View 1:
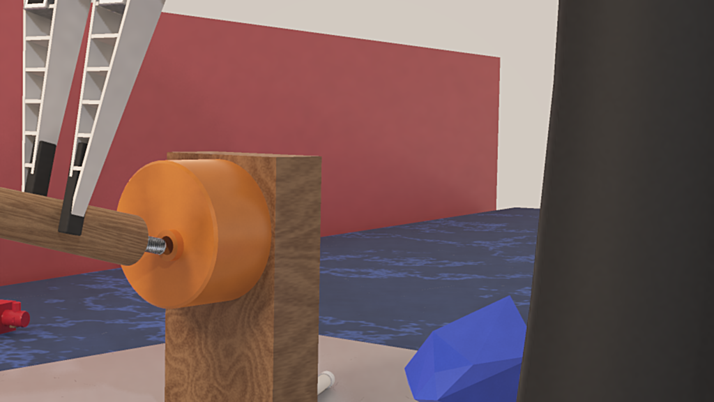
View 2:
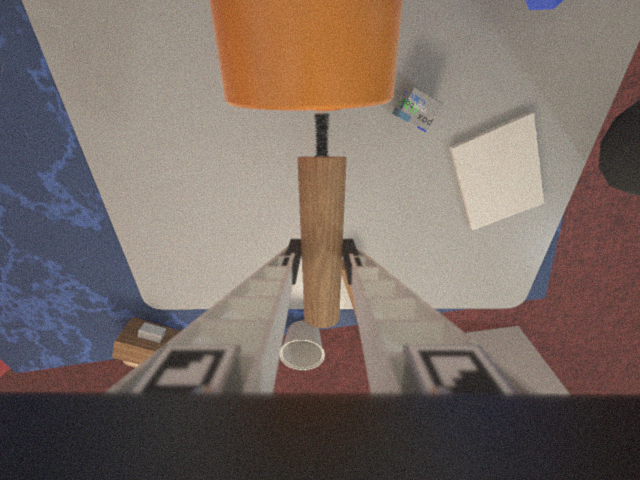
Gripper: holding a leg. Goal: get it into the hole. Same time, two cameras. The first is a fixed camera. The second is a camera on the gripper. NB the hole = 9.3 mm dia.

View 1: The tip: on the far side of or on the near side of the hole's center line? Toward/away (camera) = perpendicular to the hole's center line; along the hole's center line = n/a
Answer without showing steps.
Far side

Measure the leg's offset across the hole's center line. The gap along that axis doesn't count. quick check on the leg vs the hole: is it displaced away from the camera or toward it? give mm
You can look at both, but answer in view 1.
away from the camera, 1.8 mm

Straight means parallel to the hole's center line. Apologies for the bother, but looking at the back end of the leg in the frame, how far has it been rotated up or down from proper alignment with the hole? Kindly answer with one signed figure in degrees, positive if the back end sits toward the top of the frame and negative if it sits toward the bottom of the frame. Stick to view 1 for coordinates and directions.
+13°

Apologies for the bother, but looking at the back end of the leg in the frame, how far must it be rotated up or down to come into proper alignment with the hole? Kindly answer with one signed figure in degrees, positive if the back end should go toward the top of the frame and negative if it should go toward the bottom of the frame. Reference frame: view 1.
-13°

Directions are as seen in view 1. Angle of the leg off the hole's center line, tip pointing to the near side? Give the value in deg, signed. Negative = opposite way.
-1

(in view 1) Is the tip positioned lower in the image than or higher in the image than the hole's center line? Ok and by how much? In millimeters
0.4 mm lower
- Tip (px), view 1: [160, 246]
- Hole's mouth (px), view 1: [166, 245]
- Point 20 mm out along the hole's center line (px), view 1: [135, 248]
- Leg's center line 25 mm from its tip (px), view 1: [122, 238]
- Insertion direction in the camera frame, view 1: [0.62, -0.04, 0.78]
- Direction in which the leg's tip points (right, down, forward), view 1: [0.61, 0.18, 0.77]
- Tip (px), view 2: [322, 113]
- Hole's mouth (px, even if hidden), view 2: [325, 108]
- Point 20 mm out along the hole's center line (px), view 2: [325, 151]
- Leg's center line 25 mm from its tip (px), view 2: [321, 167]
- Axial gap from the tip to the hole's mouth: 2.2 mm
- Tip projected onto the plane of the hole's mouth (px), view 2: [321, 108]
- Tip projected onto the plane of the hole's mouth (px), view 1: [164, 246]

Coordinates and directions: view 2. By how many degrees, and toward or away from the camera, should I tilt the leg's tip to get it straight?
13 degrees, toward the camera.

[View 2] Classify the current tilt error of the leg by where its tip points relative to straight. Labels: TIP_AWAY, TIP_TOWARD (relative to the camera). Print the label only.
TIP_AWAY
